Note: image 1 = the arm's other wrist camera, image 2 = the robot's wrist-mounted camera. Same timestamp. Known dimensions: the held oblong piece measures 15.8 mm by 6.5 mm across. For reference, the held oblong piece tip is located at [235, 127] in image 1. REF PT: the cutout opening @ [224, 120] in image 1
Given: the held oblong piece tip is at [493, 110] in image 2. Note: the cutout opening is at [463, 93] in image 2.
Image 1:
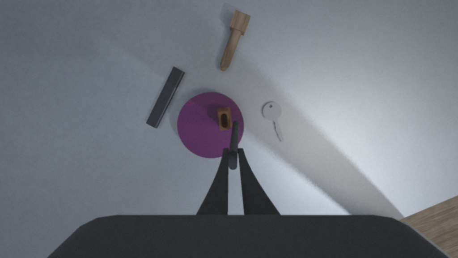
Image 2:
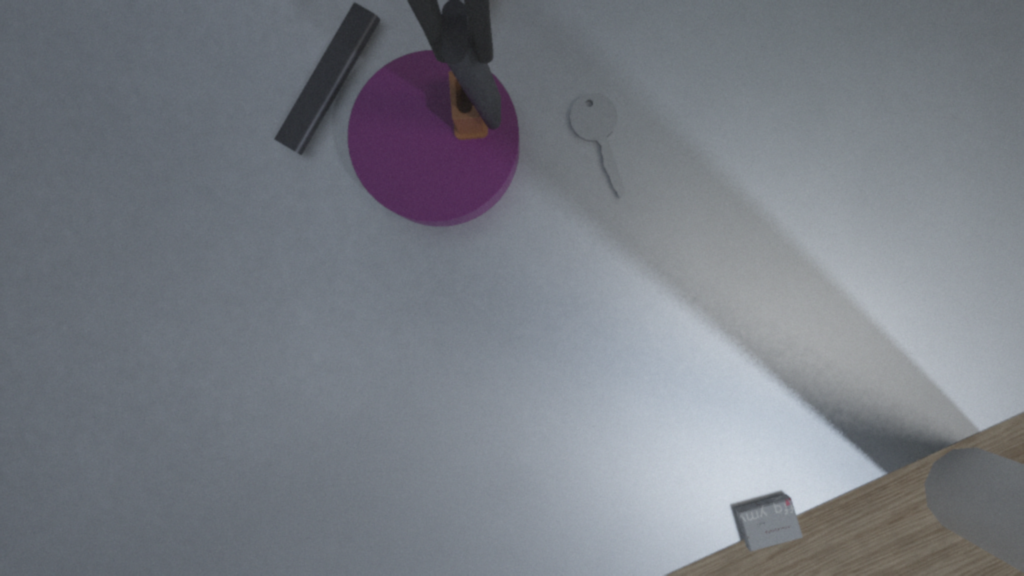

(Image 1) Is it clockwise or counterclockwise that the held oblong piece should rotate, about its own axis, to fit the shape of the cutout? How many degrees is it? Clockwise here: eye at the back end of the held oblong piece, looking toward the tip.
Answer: 6° counterclockwise

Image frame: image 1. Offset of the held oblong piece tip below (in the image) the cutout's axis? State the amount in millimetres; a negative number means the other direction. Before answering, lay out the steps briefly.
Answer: Tip at [235, 127], cutout at [224, 120]
Gap along the axis ≈ 1.1 mm
Pushed straight in, it lands at [235, 127]
Its miss has a component of 6.4 px down in the image
Scale that way ≈ 0.89 px/mm
Offset = 6.4 / 0.89 = 7.2 mm
=> 7.2

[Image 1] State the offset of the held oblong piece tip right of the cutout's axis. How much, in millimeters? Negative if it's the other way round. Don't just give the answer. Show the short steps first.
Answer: Tip at [235, 127], cutout at [224, 120]
Gap along the axis ≈ 1.1 mm
Pushed straight in, it lands at [235, 127]
Its miss has a component of 11.5 px right
Scale that way ≈ 0.9 px/mm
Offset = 11.5 / 0.9 = 12.8 mm
=> 12.8

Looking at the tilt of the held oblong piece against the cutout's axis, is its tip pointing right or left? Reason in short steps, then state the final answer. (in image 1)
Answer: Tip at [235, 127]
50 mm back along its center line: [234, 144]
If it were straight, that would be at [237, 138]
The difference has a component of 3.1 px left
At about 1.13 px/mm, that's 3.1 / 1.13 = 2.7 mm
Its back end leans asin(2.7 / 50) = 3° that way, so its tip points right
=> Right

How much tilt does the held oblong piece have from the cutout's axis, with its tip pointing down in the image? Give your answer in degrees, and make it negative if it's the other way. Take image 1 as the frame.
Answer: -6

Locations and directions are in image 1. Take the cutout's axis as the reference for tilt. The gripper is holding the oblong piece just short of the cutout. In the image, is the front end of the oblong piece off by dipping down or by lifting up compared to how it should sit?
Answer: up
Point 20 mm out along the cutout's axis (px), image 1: [223, 124]
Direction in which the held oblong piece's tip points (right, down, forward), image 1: [0.05, -0.29, 0.95]
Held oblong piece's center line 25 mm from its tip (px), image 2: [484, 93]
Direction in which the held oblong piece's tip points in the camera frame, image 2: [0.08, -0.10, 0.99]
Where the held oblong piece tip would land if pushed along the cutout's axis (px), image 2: [493, 111]
